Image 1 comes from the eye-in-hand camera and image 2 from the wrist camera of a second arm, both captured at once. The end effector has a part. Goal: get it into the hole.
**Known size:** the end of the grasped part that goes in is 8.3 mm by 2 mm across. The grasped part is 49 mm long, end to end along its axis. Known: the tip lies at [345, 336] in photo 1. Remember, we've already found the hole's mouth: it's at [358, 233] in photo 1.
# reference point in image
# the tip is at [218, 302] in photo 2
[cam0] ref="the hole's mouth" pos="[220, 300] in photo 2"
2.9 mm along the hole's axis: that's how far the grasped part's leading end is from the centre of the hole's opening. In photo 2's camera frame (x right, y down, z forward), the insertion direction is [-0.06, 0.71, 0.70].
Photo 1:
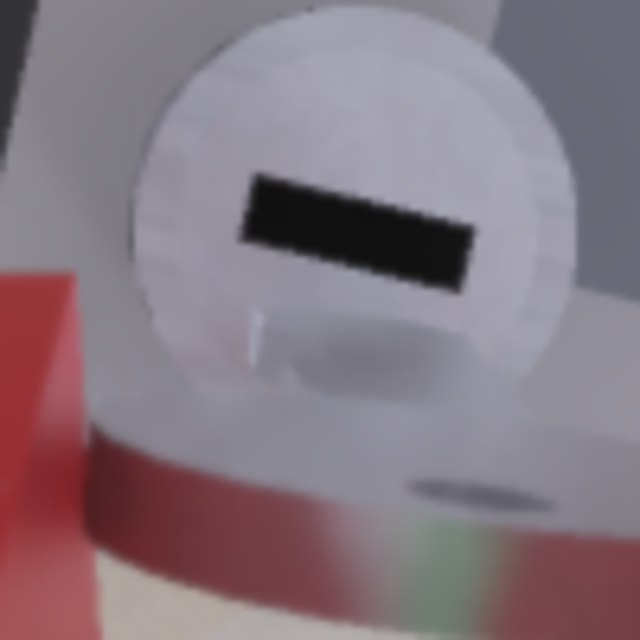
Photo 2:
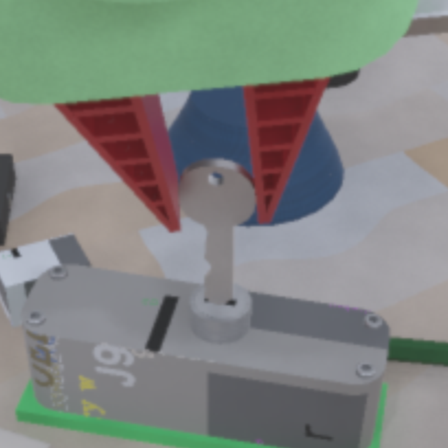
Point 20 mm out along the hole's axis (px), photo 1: [413, 263]
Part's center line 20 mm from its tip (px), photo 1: [389, 412]
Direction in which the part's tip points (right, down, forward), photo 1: [-0.10, -0.23, 0.97]
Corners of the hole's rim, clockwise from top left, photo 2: [206, 295], [237, 300], [235, 306], [203, 301]
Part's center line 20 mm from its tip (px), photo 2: [217, 249]
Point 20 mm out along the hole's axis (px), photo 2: [221, 246]
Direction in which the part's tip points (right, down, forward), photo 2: [-0.05, 0.68, 0.74]
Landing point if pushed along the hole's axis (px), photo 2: [218, 309]
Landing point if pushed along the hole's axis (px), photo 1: [339, 330]
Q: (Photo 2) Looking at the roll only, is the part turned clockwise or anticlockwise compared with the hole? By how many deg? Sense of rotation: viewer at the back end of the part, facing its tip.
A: 6.2° anticlockwise
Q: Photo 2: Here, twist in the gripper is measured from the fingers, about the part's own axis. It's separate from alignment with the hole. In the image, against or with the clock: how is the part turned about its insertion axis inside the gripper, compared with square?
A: with the clock
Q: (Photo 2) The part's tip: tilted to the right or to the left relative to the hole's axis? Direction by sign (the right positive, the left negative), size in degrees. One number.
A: 0.9
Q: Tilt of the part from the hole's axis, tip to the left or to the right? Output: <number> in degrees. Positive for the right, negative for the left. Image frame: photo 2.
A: 0.9
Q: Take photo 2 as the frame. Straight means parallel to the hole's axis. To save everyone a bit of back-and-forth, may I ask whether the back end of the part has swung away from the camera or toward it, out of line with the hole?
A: Toward
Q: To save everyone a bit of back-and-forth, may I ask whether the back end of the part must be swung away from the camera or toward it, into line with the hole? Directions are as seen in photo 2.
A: Away
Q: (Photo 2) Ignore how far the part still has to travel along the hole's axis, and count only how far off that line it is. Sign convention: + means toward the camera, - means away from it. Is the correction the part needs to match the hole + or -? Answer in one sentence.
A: The correction is -.
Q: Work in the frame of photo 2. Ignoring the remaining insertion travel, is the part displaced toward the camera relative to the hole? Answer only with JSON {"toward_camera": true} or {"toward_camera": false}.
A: {"toward_camera": true}
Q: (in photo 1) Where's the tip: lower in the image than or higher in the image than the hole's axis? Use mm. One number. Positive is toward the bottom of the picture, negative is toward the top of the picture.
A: 3.8
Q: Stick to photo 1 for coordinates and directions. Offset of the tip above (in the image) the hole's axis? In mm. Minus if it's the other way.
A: -3.8
